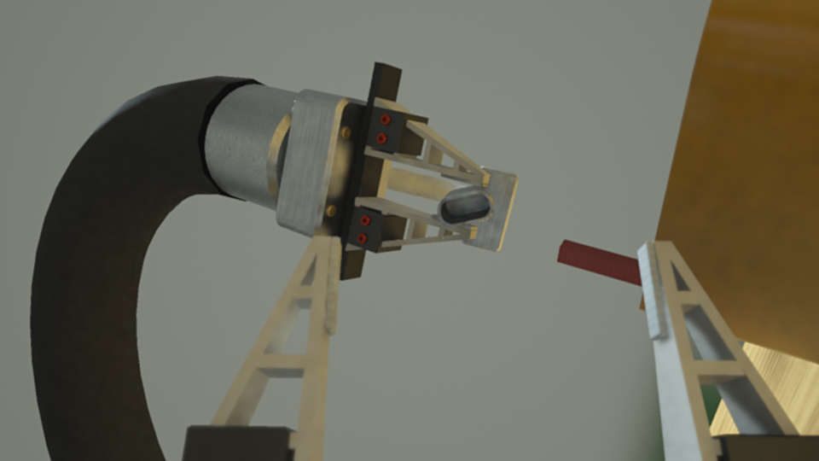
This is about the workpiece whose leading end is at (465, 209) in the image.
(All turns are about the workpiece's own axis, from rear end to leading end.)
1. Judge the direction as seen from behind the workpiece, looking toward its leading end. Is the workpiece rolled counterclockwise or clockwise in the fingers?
Clockwise
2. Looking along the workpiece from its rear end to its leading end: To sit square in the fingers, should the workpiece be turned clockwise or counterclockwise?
Counterclockwise
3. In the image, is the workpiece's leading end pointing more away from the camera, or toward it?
Toward
